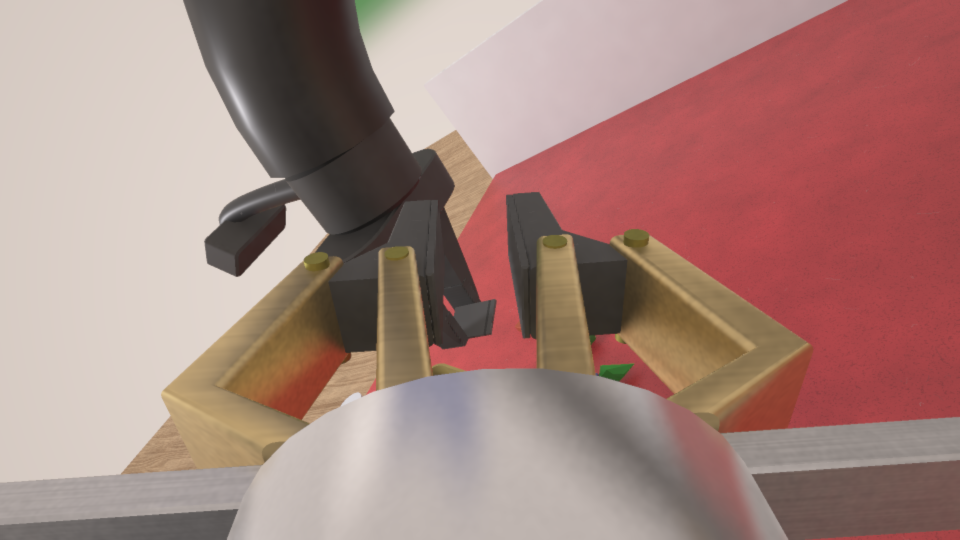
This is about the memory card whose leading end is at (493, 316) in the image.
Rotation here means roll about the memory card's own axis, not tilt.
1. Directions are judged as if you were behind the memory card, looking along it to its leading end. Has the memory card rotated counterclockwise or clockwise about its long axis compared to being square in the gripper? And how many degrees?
clockwise, 17.0°
